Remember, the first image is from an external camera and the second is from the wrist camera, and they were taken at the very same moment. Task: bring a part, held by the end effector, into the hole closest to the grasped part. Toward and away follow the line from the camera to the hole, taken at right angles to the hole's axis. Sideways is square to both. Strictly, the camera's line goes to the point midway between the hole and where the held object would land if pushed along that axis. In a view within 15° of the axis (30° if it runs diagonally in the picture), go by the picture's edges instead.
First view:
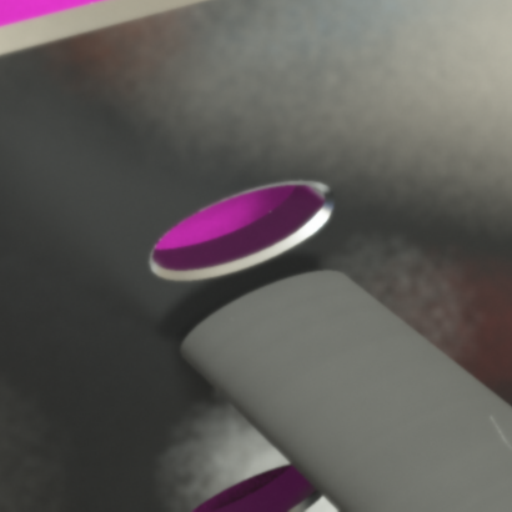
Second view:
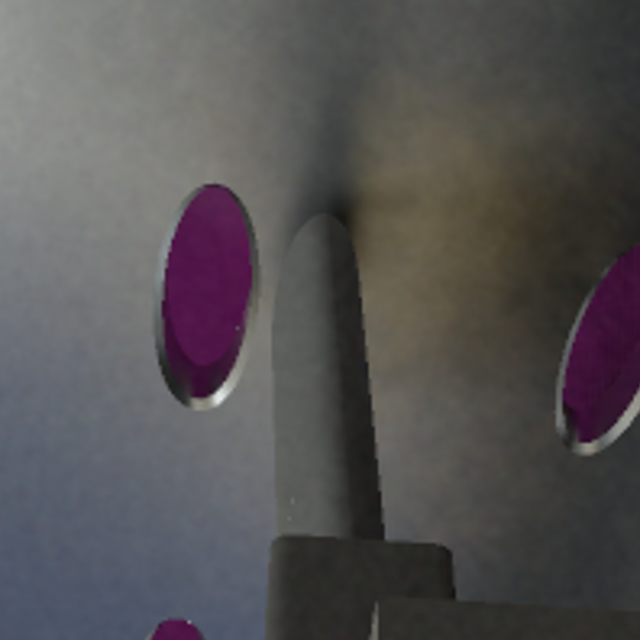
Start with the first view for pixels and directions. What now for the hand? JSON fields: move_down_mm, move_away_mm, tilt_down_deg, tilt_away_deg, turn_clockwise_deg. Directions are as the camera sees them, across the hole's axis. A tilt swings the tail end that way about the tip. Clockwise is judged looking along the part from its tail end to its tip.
{"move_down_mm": -6.9, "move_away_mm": -9.5, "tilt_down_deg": -2, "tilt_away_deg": -2, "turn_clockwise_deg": 3}
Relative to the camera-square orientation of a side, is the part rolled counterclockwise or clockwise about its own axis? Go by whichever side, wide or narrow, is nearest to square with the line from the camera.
Clockwise
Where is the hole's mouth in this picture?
(244, 230)
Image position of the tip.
(266, 315)
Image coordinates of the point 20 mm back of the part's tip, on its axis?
(356, 395)
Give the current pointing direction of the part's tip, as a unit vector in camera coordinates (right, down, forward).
[-0.50, -0.42, 0.76]
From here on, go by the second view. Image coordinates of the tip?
(315, 325)
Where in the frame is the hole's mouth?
(205, 304)
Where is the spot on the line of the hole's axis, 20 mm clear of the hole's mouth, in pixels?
(193, 419)
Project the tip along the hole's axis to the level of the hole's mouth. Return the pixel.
(315, 309)
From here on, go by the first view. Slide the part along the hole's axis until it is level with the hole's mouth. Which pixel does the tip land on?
(253, 305)
